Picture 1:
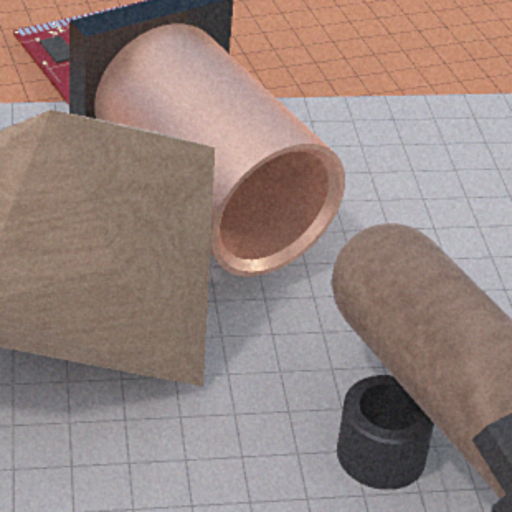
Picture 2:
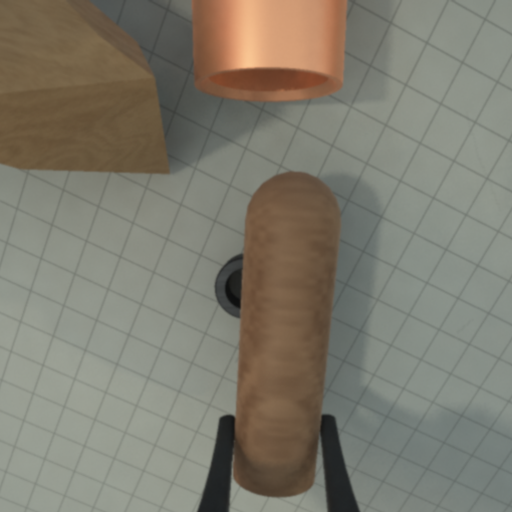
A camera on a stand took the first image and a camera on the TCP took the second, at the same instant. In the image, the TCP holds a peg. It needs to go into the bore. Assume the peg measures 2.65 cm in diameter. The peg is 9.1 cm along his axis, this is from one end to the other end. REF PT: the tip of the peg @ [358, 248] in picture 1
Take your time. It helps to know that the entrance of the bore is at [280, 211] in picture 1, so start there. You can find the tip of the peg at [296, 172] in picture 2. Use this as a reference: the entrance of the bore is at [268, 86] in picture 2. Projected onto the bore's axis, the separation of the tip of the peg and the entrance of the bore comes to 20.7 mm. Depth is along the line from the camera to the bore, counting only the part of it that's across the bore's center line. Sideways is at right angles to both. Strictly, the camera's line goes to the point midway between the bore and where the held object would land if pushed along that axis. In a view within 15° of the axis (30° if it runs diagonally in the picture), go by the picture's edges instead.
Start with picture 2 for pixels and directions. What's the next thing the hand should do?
Swing the peg's rear end 3 degrees right, pivoting on its tip. Shift the peg 8 mm left. Then push it straight in.
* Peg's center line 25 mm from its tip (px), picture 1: [422, 316]
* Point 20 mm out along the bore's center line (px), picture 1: [328, 261]
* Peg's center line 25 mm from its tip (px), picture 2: [289, 266]
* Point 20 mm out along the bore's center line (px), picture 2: [267, 169]
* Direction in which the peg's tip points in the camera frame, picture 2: [0.06, -0.96, -0.29]
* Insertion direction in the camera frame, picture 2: [0.01, -0.95, -0.30]
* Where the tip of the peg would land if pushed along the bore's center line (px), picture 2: [299, 85]
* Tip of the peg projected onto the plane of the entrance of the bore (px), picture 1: [307, 197]
